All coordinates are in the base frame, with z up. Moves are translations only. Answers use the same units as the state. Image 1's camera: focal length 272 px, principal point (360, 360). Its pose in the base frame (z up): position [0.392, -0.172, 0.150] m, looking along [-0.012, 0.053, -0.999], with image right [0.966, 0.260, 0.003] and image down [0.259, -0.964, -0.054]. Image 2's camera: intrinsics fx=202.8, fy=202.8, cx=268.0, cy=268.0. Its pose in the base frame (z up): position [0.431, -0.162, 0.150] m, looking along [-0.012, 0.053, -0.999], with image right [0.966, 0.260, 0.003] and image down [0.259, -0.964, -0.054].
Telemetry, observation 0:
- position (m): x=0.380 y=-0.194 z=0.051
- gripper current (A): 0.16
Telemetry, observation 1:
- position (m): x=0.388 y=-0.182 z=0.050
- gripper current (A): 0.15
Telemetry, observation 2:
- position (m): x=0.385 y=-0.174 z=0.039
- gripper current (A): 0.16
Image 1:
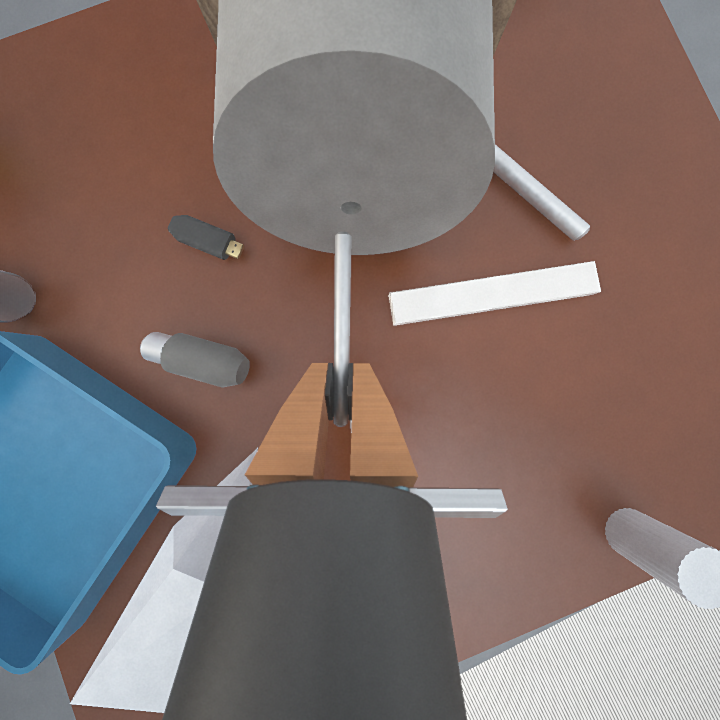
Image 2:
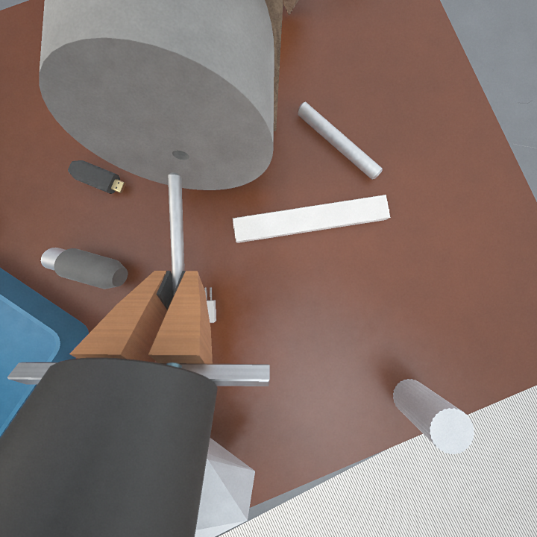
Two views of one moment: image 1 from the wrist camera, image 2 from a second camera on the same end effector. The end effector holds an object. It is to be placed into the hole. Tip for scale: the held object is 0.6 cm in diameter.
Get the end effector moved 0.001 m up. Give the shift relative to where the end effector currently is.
x=0.000 y=0.000 z=0.001

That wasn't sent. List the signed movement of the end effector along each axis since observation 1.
x=-0.003 y=0.008 z=-0.011

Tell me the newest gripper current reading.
0.16 A

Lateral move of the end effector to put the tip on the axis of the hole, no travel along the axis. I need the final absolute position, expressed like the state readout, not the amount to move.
x=0.388 y=-0.173 z=0.039
